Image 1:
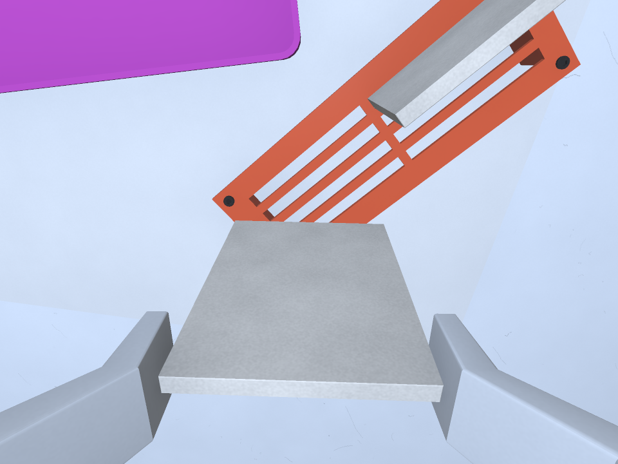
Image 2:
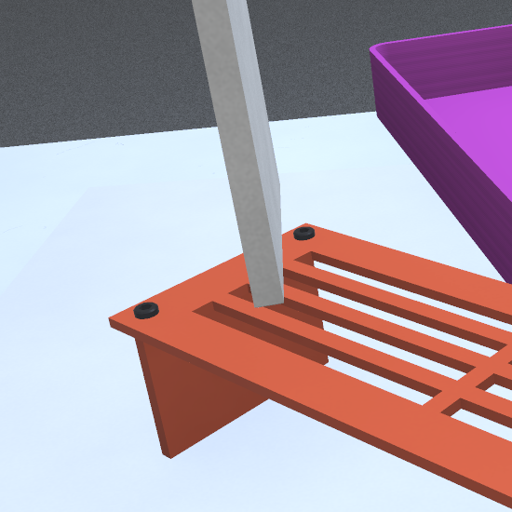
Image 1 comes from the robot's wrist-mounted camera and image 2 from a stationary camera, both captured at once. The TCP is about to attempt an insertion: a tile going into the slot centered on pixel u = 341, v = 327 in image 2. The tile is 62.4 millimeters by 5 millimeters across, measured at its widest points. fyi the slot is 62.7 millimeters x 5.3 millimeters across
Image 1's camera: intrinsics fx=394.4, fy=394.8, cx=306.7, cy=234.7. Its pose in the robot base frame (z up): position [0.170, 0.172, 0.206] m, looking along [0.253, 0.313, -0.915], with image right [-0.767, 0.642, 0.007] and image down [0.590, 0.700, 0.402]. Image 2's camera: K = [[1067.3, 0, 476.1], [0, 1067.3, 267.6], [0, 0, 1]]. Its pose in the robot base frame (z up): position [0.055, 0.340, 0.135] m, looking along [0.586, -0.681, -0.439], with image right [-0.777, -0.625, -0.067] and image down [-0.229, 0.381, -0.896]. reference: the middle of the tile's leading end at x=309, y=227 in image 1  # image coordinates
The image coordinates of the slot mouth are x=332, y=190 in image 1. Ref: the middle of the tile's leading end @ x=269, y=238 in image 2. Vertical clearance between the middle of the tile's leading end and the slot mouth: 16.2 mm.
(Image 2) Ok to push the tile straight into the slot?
Not yet. Swing the tile's tail end 2.0 deg towards the camera, pivoting on its leading end. Twist it 40.8 deg counterclockwise, as seen from its tail end. Move the tile 11 mm right and 11 mm towards the camera. Then slide it straight in.
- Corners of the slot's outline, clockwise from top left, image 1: x=276, y=227, x=385, y=140, x=392, y=149, x=283, y=235
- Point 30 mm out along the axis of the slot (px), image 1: x=337, y=213
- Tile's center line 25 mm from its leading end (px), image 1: x=307, y=255
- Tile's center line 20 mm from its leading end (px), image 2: x=250, y=139
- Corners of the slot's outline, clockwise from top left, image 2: x=227, y=293, x=246, y=283, x=476, y=366, x=457, y=380
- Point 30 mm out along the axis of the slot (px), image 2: x=321, y=183
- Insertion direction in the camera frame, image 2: [0.07, 0.90, 0.44]
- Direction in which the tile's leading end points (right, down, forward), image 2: [0.10, 0.91, 0.41]
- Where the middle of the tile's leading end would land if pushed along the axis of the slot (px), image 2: x=281, y=311
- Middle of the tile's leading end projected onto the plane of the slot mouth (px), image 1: x=308, y=213
